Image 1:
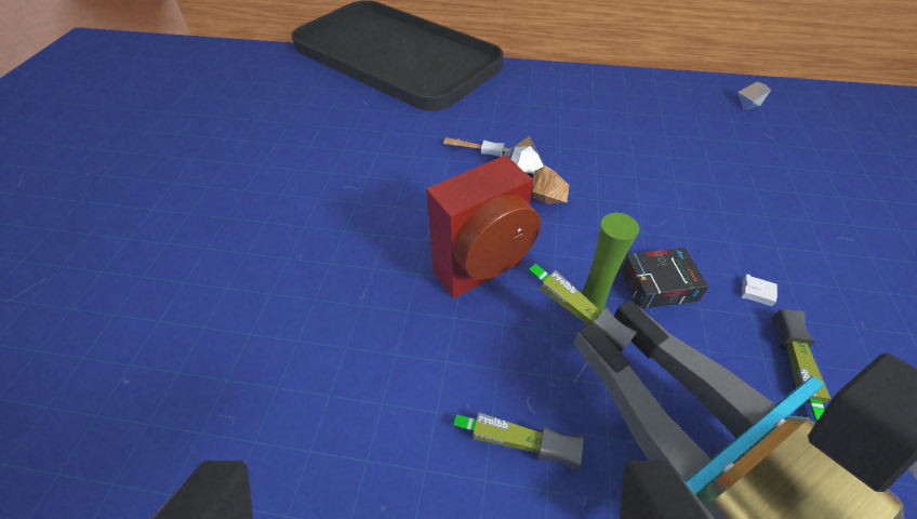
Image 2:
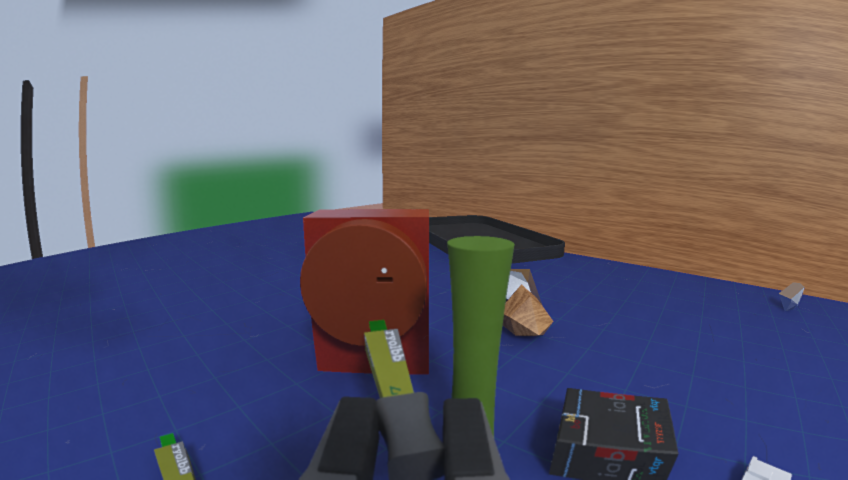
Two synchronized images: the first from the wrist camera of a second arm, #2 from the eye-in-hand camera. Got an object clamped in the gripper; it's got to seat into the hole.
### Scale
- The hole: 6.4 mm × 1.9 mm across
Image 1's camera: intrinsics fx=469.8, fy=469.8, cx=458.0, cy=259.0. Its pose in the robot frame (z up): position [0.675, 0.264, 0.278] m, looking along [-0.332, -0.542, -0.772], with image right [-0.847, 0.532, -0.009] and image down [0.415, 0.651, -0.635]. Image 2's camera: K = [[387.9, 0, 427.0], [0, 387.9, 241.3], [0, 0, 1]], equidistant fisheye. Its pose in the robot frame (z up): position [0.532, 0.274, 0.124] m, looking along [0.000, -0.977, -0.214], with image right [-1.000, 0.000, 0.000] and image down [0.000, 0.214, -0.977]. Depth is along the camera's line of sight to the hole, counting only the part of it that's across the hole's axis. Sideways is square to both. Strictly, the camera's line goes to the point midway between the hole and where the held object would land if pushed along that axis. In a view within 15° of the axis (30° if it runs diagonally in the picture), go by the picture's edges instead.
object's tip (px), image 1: [532, 266]
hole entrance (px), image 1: [518, 234]
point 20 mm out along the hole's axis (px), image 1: [540, 257]
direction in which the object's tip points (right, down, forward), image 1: [-0.72, -0.63, 0.29]
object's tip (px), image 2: [376, 321]
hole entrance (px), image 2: [384, 280]
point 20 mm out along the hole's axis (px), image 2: [378, 297]
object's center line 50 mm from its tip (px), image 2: [404, 422]
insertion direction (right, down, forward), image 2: [0.00, -0.21, 0.98]
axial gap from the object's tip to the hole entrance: 17 mm
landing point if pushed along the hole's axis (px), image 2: [381, 305]
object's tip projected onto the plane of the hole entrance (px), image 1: [514, 248]
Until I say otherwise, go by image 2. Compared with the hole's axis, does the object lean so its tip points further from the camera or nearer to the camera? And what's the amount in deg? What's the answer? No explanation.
nearer, 6°
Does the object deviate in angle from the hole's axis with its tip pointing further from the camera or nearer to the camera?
nearer
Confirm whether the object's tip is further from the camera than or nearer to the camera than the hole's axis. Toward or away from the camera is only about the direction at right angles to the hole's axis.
further
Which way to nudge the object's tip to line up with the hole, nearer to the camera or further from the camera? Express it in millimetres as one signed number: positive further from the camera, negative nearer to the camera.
-11
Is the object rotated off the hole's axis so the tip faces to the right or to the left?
left
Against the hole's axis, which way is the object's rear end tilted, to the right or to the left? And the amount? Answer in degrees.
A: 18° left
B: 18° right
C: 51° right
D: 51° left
B
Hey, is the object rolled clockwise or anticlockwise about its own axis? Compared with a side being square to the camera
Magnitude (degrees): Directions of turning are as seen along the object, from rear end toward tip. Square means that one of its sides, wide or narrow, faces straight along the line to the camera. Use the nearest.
clockwise, 10°
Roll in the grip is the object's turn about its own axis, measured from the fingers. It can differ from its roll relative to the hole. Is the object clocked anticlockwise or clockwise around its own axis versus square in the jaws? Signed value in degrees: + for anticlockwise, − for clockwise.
-1
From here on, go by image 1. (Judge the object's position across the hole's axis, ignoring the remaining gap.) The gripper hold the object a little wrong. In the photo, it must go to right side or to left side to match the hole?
Right side
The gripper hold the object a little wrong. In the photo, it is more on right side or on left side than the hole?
Left side
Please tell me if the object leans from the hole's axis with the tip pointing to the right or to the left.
left
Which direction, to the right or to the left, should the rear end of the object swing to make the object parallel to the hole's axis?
left
